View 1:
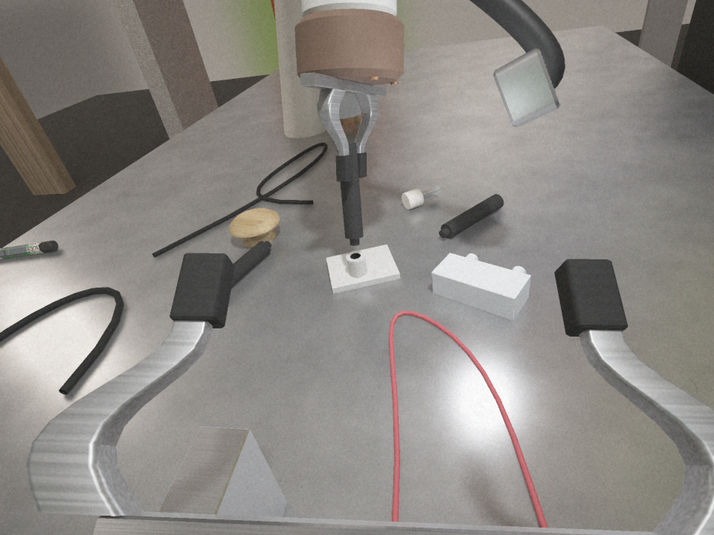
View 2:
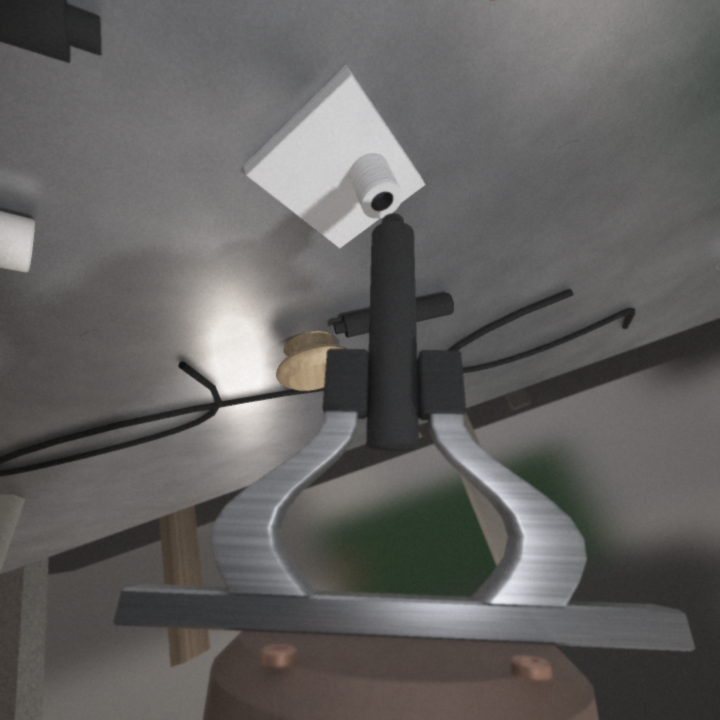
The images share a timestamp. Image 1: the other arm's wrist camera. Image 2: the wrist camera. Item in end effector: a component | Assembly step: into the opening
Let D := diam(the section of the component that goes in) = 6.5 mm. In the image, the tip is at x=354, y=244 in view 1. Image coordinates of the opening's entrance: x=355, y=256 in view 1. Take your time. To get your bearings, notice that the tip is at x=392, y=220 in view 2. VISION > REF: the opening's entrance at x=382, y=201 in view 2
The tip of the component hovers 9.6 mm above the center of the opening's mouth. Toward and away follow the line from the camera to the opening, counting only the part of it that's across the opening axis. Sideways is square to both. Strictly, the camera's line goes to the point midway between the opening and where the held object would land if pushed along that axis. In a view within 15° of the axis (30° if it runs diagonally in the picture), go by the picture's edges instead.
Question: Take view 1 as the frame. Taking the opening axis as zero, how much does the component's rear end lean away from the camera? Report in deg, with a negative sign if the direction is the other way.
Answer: +19

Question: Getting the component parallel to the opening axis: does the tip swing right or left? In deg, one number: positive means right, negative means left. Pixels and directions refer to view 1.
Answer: +5

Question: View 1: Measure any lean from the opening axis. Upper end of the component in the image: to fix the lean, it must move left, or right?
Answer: left

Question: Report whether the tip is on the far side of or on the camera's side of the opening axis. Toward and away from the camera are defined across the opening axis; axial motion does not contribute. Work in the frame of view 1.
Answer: Camera's side

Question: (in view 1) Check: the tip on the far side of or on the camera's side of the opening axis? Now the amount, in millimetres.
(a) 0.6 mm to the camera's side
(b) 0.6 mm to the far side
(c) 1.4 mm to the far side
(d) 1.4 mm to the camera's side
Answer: a
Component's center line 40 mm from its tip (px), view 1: x=349, y=184
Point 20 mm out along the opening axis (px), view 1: x=350, y=231
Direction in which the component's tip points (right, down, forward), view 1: [0.08, 0.95, 0.29]
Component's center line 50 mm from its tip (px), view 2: x=392, y=382
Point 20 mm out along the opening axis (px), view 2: x=404, y=249
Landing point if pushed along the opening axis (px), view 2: x=382, y=198
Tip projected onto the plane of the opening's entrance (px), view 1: x=357, y=256

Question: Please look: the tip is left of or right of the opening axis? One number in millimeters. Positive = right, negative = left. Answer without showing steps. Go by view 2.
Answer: +0.5
